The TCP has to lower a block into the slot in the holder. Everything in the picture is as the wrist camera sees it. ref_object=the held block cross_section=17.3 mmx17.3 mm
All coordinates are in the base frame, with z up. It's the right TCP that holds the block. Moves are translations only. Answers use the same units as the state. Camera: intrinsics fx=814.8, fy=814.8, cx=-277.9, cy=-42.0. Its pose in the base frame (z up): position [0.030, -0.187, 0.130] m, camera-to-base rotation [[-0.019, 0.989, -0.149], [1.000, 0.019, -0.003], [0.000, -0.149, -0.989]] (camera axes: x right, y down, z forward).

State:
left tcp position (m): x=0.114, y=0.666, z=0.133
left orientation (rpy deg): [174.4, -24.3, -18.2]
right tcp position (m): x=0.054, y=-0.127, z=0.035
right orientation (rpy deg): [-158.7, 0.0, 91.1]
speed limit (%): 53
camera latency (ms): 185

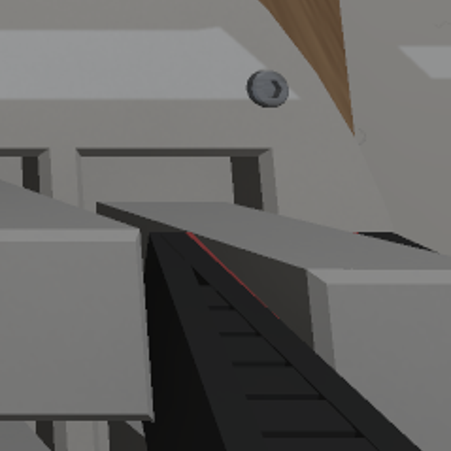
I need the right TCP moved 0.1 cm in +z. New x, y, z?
x=0.054, y=-0.127, z=0.036
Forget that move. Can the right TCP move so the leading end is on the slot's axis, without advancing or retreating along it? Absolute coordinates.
x=0.052, y=-0.124, z=0.035
